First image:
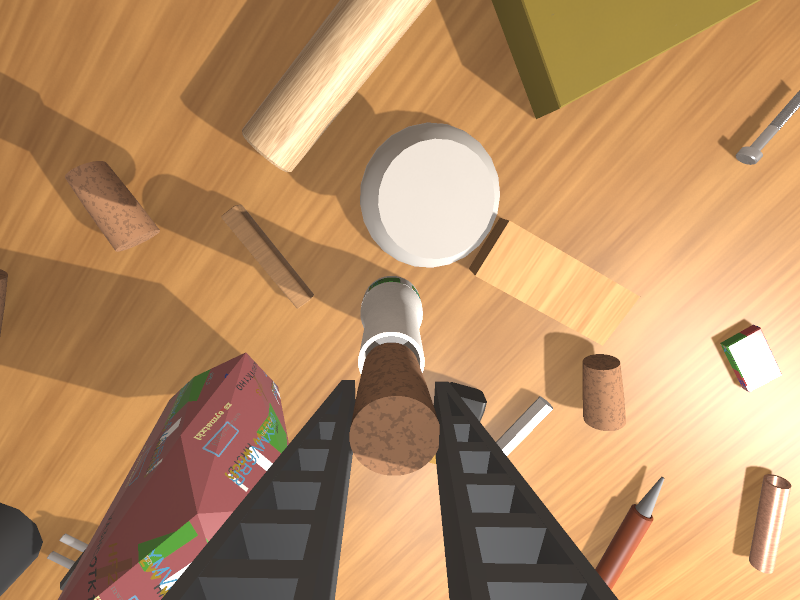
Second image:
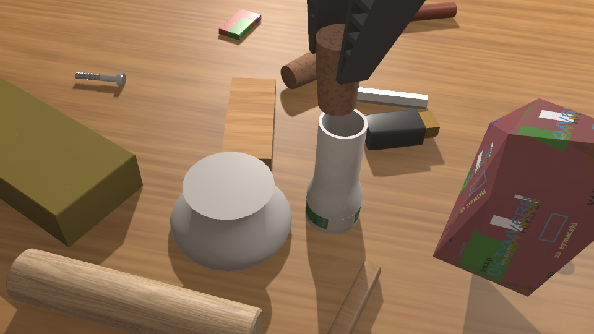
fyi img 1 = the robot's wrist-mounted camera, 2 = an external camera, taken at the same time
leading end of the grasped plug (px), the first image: (390, 367)
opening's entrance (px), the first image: (391, 362)
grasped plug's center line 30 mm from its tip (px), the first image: (394, 419)
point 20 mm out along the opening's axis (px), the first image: (391, 390)
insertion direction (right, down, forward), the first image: [-0.01, -0.29, 0.96]
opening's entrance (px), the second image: (343, 122)
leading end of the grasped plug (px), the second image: (337, 104)
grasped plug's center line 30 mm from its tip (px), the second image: (339, 51)
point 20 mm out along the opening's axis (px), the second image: (346, 90)
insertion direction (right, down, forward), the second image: [-0.03, 0.69, 0.72]
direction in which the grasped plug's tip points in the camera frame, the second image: [0.01, 0.70, 0.71]
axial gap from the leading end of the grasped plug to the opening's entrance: 0.0138 m
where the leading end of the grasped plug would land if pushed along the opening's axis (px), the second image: (334, 125)
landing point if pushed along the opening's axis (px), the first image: (391, 350)

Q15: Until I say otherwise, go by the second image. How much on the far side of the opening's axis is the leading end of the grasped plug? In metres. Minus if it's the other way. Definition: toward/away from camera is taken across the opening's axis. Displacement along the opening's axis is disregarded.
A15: -0.0030

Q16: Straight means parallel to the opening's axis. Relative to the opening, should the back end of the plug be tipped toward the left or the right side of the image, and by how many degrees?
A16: Toward the right side, 3 degrees

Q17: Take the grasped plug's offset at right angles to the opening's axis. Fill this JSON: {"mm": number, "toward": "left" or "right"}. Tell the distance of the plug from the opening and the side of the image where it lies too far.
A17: {"mm": 4.0, "toward": "left"}

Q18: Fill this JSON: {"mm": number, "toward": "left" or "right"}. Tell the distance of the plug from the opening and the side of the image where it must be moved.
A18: {"mm": 4.0, "toward": "right"}

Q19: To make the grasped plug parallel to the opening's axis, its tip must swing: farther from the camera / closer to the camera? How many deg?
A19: 0°

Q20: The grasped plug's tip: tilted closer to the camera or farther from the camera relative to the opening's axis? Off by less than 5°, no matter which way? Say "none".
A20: none
